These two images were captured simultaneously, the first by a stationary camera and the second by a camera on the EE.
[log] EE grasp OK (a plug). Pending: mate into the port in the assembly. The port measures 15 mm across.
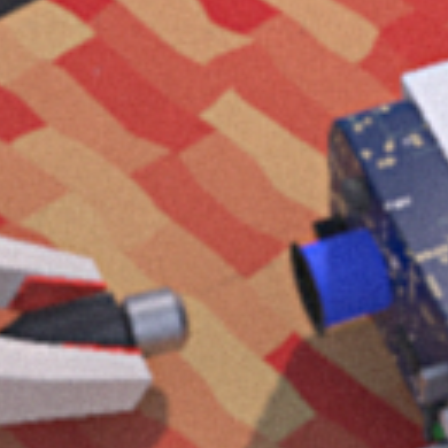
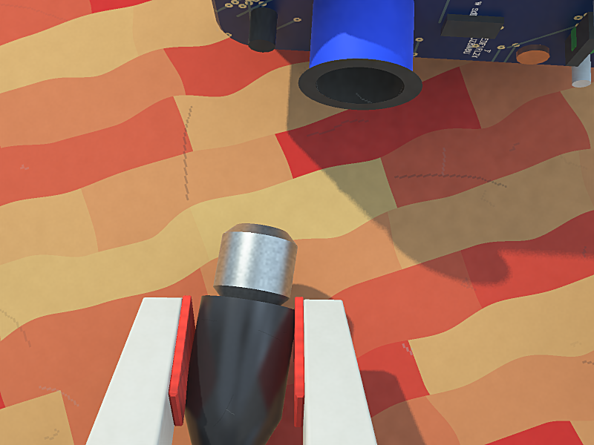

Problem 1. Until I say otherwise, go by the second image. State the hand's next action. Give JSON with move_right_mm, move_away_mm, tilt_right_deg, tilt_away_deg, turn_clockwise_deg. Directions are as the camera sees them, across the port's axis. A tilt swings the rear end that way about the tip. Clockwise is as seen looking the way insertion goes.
{"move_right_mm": 15.8, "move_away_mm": -16.8, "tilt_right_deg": 5, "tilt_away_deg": 0, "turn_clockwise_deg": 0}

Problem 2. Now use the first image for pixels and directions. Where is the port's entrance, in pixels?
(307, 289)

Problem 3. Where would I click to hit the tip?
(184, 315)

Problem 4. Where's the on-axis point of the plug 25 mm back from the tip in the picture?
(70, 342)

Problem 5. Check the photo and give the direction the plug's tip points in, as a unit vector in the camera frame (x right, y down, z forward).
[0.96, -0.23, 0.18]

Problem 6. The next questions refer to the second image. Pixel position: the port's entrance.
(359, 86)

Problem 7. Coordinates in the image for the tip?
(261, 230)

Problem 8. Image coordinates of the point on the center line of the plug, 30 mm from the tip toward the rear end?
(234, 393)

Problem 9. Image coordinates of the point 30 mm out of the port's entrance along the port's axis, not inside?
(351, 260)

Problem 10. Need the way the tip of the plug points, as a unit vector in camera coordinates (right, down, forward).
[0.15, -0.97, 0.21]

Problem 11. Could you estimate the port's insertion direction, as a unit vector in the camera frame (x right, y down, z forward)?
[0.06, -0.97, 0.22]

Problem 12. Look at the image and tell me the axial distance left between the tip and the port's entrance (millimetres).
22 mm

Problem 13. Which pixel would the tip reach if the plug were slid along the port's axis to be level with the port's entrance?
(270, 117)

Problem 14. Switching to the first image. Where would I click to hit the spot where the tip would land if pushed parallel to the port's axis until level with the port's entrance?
(282, 285)

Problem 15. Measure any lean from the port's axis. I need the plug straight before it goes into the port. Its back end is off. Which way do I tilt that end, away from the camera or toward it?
Toward the camera.

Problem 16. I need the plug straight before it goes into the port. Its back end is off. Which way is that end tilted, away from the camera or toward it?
Away from the camera.
